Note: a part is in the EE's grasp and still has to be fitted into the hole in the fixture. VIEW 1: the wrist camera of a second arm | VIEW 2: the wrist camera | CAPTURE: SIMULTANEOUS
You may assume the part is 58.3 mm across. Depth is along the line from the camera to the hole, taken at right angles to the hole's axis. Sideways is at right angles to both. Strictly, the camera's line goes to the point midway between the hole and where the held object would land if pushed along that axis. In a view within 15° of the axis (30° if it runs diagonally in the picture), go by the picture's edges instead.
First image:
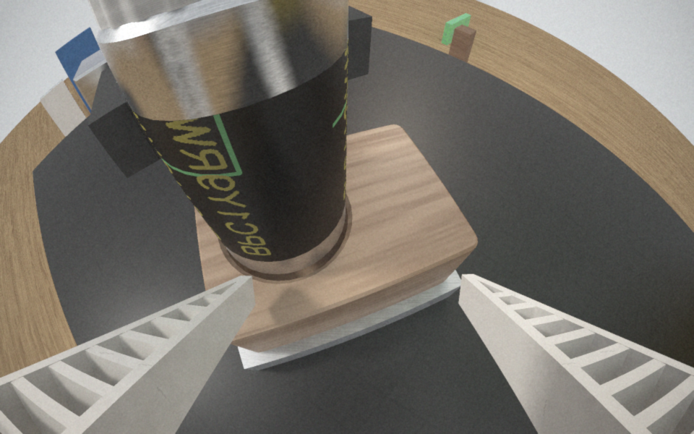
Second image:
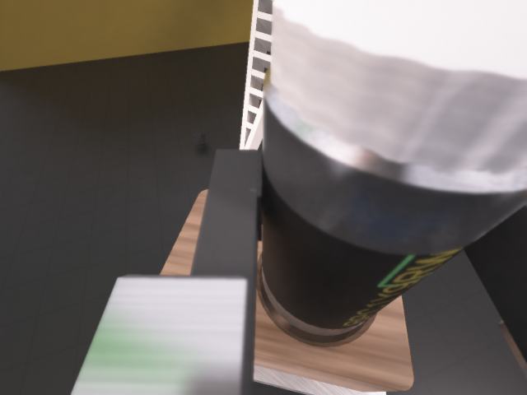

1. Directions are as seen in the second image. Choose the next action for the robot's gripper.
It's lined up and straight, so push it straight in.
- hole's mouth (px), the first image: (282, 216)
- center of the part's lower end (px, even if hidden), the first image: (281, 215)
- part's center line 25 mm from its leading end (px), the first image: (270, 181)
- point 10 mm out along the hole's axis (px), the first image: (278, 204)
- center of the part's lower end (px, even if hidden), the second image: (317, 273)
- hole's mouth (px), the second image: (316, 276)
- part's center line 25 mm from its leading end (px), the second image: (327, 251)
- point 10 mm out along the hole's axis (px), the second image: (320, 268)
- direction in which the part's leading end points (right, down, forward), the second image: [-0.01, 0.63, 0.77]
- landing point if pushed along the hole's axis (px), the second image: (316, 275)
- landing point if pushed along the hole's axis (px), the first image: (282, 217)
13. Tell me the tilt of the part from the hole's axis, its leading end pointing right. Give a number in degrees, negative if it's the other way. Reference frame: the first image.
0.1
